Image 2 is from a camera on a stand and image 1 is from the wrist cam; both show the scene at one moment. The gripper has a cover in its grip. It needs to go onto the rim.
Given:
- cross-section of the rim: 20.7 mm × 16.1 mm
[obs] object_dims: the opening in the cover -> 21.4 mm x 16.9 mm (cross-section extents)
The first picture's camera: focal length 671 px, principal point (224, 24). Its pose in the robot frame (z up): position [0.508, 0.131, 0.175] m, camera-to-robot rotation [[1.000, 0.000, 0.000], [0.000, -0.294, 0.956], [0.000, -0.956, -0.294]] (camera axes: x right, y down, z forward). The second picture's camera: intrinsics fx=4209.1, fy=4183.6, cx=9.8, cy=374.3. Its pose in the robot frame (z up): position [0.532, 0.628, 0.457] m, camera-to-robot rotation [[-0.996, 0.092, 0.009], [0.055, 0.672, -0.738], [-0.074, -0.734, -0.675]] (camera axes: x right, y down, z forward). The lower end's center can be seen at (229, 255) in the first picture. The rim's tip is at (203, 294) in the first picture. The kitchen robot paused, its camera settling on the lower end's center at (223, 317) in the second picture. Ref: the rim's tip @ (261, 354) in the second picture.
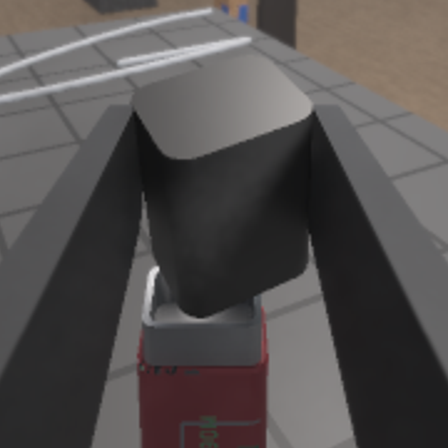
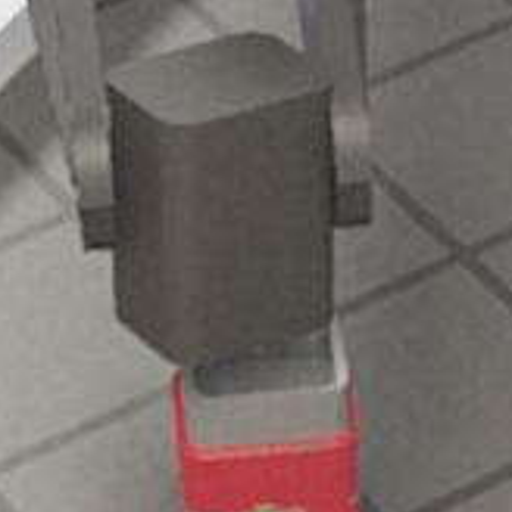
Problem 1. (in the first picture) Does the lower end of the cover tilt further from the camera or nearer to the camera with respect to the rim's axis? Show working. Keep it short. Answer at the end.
If it were straight, the cover would be seen about 54° from end-on
It's seen about 41° from end-on
Its top leans 54 - 41 = 13° nearer to the camera, so its lower end points further from the camera
Answer: further
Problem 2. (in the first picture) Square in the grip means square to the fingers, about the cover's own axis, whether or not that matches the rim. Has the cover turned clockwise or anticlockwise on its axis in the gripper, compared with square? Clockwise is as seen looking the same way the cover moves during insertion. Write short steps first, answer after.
Across its lower end, its midline runs from (165, 282) to (288, 230)
Square in the fingers, that would run from (161, 257) to (297, 253)
So it's rolled about 26° anticlockwise
Answer: anticlockwise
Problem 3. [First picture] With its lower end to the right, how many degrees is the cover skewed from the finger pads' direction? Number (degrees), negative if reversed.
3
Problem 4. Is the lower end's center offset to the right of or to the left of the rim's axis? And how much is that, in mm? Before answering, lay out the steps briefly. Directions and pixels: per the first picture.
Lower end at (229, 255), rim at (203, 294)
Gap along the axis ≈ 7.6 mm
Pushed straight on, it lands at (229, 291)
Its miss has a component of 26.0 px to the right
Scale that way ≈ 5.55 px/mm
Offset = 26.0 / 5.55 = 4.7 mm
Answer: 4.7 mm right
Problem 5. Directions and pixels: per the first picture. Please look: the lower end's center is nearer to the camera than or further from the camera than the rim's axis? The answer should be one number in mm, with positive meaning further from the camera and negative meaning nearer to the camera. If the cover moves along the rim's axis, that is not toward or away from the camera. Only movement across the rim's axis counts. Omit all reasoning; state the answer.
0.6
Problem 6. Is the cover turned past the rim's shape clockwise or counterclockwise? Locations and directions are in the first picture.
counterclockwise
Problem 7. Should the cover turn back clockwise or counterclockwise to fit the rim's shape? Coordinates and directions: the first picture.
clockwise
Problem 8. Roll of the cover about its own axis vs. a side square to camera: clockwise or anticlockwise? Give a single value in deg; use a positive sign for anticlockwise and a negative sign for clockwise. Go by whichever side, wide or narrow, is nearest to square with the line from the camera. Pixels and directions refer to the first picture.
24
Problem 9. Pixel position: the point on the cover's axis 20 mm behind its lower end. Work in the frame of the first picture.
(224, 170)
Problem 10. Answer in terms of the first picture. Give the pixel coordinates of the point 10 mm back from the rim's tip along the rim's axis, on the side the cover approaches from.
(202, 246)
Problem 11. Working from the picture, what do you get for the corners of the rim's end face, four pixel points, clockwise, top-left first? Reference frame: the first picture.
(150, 265), (258, 265), (263, 326), (140, 326)
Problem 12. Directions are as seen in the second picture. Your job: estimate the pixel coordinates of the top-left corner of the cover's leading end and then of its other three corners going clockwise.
(101, 310), (265, 262), (346, 324), (179, 374)
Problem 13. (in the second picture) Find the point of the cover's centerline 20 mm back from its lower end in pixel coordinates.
(220, 176)
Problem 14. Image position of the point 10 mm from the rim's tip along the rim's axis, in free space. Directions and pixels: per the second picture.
(259, 296)
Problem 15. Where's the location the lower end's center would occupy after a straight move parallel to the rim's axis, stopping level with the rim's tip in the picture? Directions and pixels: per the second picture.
(225, 361)
